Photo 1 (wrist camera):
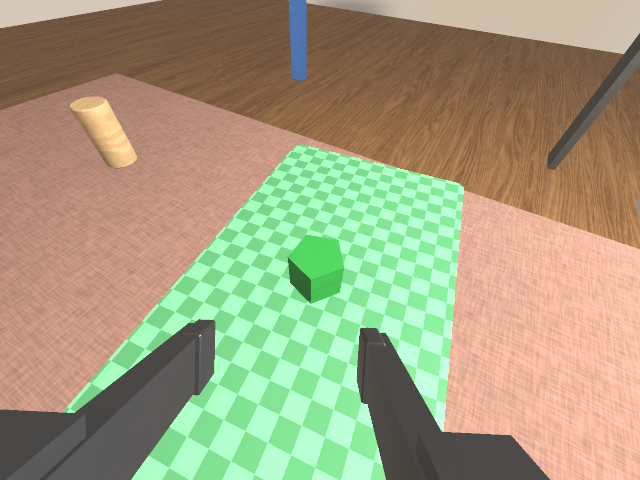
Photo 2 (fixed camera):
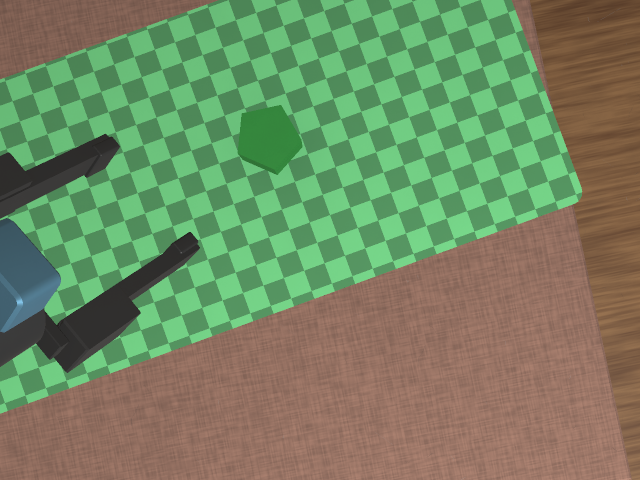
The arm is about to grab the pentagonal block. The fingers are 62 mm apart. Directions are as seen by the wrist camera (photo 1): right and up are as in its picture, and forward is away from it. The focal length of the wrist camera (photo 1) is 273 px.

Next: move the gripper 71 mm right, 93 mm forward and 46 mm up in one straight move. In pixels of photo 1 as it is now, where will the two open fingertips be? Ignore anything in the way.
[352, 241] and [432, 245]

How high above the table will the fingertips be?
28 mm

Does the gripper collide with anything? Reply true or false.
true

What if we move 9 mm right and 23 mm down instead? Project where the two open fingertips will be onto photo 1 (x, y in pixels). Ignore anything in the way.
[235, 399] and [378, 406]

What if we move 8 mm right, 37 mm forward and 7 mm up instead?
[254, 310] and [363, 315]

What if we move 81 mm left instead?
[29, 347] and [171, 354]

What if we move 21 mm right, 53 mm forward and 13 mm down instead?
[281, 335] and [379, 340]

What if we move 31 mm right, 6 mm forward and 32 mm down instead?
[287, 412] and [423, 419]
